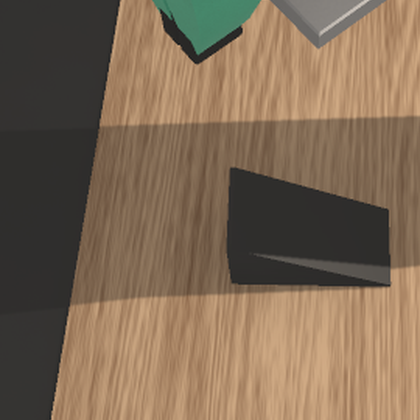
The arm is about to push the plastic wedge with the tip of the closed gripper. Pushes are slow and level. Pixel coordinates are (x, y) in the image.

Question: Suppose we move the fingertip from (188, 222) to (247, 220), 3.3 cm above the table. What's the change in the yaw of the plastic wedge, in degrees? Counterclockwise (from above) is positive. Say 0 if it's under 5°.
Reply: 0

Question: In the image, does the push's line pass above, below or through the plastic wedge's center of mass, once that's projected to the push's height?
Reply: Through it

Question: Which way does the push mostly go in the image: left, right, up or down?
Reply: right
